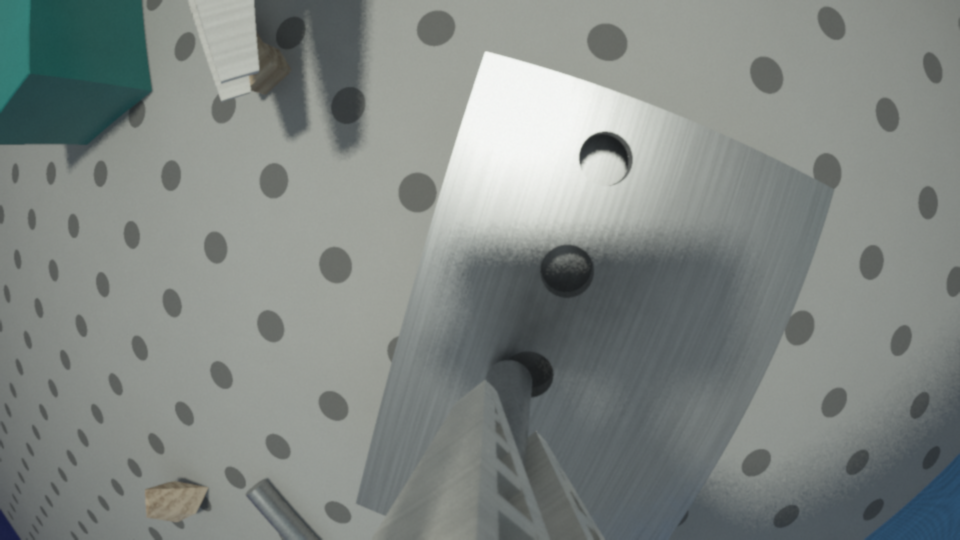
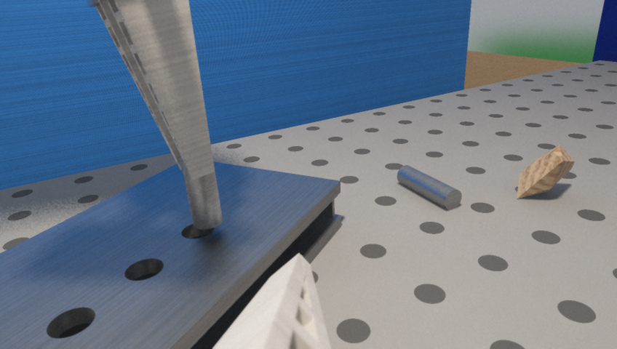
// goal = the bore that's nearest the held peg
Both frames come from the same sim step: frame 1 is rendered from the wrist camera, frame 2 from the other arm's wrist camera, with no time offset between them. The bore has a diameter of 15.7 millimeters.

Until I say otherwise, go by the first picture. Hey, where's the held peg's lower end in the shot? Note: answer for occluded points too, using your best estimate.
(508, 381)

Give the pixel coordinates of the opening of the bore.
(528, 375)

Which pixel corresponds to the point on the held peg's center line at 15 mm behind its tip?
(504, 404)

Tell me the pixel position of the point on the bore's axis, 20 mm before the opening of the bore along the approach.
(524, 404)

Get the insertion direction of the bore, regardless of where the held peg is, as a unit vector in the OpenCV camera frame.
[0.15, -0.18, 0.97]

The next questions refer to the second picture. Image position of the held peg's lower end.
(208, 222)

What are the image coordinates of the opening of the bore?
(198, 230)

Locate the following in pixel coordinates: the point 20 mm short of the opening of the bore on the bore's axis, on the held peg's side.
(191, 193)

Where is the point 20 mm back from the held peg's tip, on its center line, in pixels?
(201, 183)

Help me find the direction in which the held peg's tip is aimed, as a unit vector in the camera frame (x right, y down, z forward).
[0.06, 0.92, 0.38]

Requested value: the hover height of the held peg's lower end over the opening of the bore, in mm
4.4 mm

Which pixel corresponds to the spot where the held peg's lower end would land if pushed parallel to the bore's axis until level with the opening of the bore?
(209, 230)

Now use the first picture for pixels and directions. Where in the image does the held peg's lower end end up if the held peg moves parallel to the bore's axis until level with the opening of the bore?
(509, 376)

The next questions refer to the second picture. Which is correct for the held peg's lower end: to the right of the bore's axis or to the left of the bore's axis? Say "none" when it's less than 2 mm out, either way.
right

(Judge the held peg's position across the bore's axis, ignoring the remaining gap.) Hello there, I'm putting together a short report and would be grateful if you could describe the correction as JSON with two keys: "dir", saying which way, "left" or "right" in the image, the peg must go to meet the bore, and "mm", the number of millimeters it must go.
{"dir": "left", "mm": 5.3}

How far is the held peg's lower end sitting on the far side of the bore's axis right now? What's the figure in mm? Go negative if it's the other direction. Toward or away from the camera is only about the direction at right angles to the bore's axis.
-2.0

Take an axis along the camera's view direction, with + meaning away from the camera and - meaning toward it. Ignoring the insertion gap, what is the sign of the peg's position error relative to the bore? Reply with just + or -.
-

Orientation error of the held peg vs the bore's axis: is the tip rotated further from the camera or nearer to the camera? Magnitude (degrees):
nearer, 1.2 deg

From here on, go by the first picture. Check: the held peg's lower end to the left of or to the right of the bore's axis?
left

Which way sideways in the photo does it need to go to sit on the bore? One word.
right
